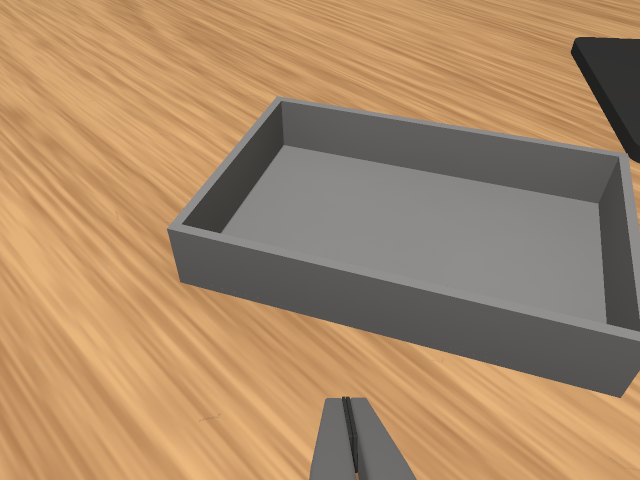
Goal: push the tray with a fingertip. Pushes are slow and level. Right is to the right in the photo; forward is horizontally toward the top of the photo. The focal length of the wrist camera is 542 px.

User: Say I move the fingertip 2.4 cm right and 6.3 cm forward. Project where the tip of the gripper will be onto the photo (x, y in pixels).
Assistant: (400, 265)

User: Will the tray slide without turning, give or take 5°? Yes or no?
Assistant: Yes
